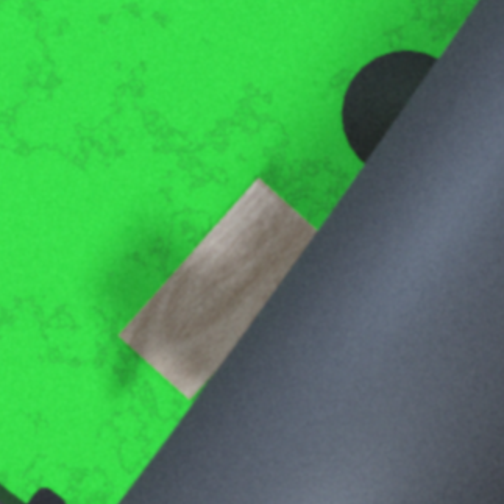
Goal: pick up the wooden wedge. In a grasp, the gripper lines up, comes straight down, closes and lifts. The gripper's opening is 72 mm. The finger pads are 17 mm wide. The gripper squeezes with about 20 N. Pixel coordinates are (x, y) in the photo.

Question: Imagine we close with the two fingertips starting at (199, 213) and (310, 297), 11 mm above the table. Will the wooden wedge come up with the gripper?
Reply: Yes.
